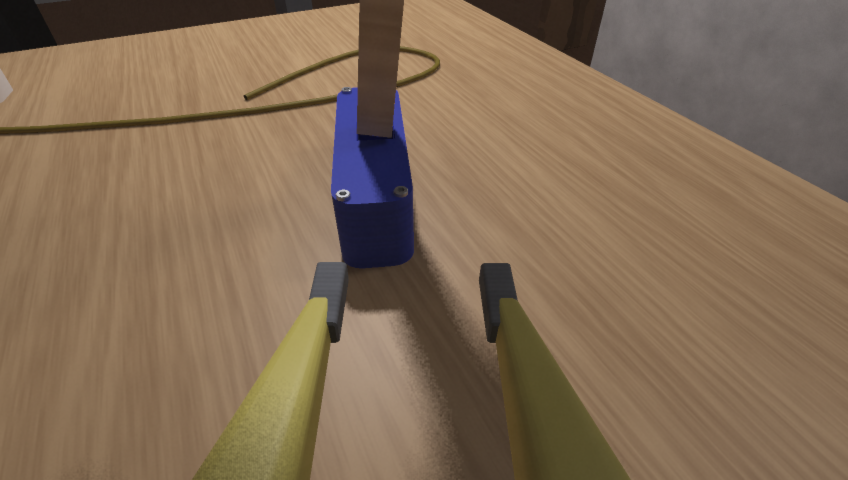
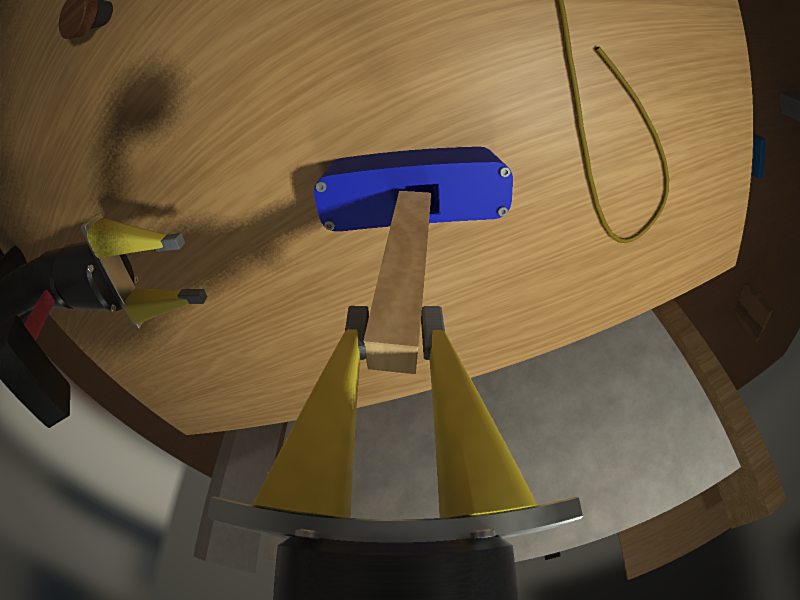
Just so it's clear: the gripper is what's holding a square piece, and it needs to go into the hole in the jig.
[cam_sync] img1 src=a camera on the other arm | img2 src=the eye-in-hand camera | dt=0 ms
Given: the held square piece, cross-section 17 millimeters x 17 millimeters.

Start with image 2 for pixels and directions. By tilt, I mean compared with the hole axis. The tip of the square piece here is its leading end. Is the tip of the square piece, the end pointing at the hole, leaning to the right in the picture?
Yes

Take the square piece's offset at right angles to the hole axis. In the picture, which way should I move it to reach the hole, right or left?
right

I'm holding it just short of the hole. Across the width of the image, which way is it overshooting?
To the left.

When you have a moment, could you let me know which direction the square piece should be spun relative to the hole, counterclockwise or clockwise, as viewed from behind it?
Counterclockwise

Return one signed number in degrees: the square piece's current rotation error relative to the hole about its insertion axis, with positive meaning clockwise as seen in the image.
6

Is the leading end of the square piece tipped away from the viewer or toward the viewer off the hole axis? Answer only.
Toward

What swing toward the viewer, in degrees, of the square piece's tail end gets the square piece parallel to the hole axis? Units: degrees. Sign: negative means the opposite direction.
6

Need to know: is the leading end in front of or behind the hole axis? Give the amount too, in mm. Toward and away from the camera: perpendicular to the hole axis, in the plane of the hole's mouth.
0.0 mm
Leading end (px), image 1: (375, 126)
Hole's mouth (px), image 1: (375, 130)
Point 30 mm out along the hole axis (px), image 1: (370, 72)
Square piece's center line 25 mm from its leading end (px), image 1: (378, 80)
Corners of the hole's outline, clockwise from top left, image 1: (357, 122), (392, 120), (394, 138), (357, 140)
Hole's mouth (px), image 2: (422, 200)
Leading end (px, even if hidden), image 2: (414, 204)
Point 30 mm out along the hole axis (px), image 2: (426, 224)
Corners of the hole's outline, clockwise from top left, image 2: (404, 186), (438, 184), (439, 213), (407, 216)
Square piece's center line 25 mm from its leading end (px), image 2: (410, 230)
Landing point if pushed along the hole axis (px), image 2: (414, 201)
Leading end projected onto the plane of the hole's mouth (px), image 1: (376, 134)
